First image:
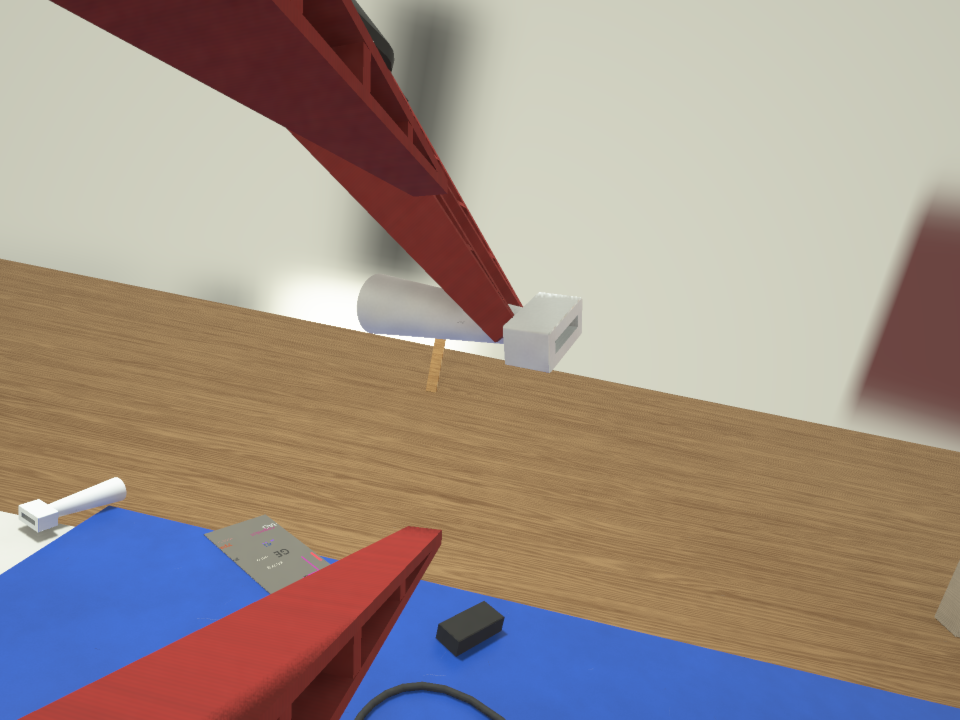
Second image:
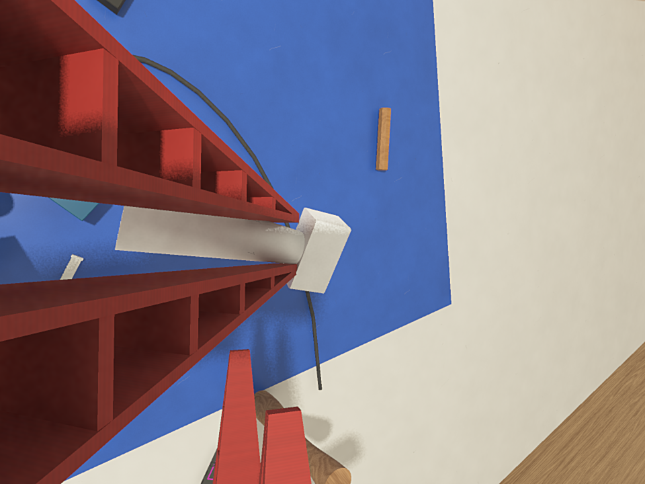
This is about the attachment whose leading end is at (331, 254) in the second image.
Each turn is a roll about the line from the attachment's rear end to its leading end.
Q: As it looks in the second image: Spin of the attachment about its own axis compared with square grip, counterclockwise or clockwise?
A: clockwise
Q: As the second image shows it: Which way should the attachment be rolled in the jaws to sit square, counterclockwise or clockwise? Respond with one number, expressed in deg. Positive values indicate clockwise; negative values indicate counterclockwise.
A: -26
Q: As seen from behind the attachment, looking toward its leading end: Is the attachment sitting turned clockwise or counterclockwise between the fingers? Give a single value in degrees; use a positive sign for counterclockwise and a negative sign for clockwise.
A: -26
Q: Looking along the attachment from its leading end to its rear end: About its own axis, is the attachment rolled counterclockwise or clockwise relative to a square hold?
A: counterclockwise
